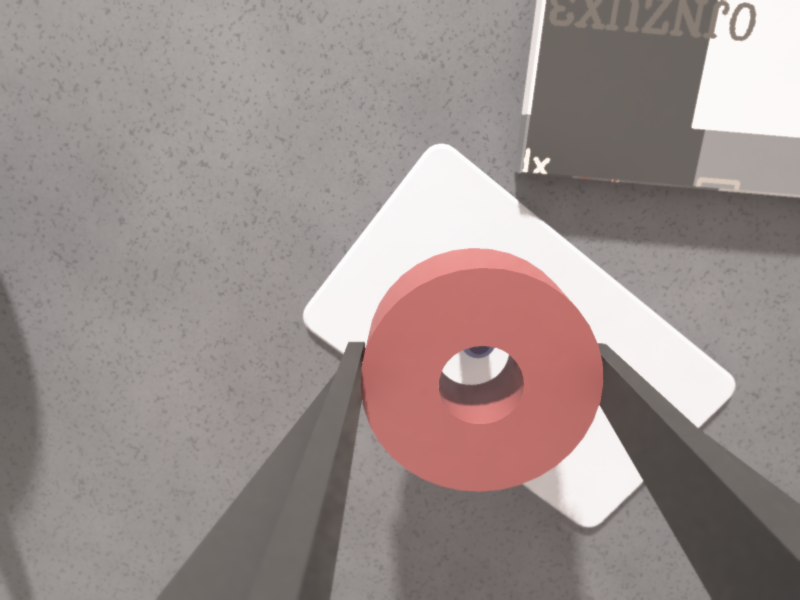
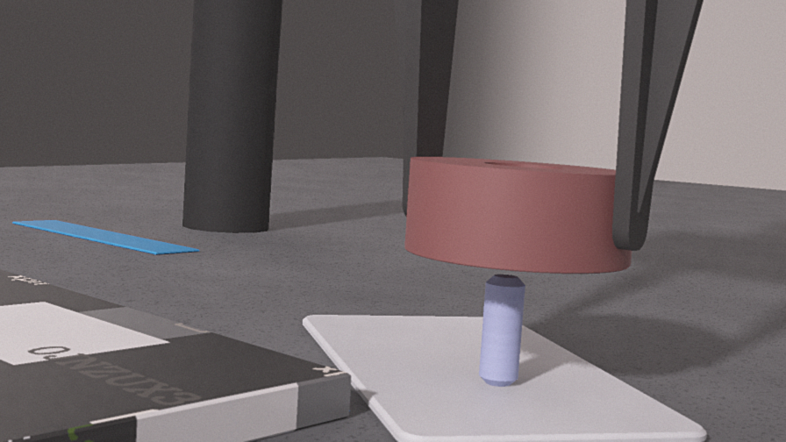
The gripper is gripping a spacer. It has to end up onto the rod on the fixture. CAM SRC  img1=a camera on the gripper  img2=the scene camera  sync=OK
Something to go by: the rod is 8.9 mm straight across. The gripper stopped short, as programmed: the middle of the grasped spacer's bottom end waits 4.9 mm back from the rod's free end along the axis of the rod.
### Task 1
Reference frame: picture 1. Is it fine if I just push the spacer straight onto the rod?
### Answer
Yes. It's lined up and straight, so slide it straight on.
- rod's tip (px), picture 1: (479,344)
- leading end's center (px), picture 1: (472,350)
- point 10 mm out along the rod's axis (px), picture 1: (483,359)
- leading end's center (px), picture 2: (516,255)
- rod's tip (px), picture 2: (506,276)
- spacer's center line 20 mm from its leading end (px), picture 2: (523,166)
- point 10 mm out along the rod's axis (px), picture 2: (509,232)
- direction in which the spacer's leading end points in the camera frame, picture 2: [-0.06, 0.99, 0.10]
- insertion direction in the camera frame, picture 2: [-0.06, 0.99, 0.10]
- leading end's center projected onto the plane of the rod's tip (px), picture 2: (514,277)
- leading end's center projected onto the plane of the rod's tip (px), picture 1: (470,343)
